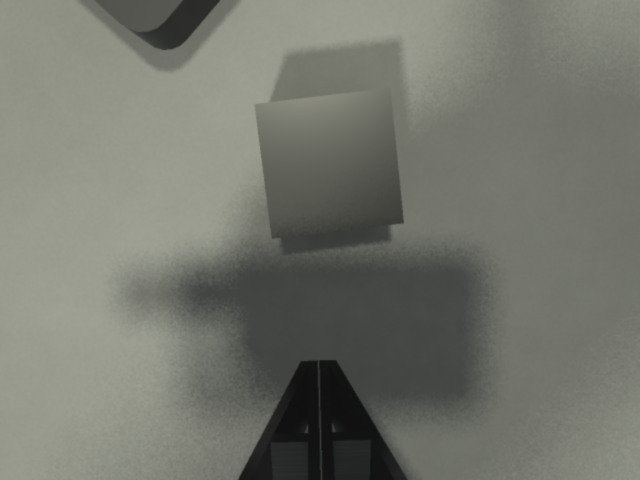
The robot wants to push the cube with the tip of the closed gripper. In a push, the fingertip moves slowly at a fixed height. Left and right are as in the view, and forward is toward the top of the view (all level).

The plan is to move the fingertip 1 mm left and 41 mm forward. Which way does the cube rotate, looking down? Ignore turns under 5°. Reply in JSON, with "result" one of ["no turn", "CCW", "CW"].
{"result": "CW"}

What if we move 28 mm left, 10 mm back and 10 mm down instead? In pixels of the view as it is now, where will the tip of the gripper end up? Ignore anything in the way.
(198, 414)

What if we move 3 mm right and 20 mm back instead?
(332, 474)
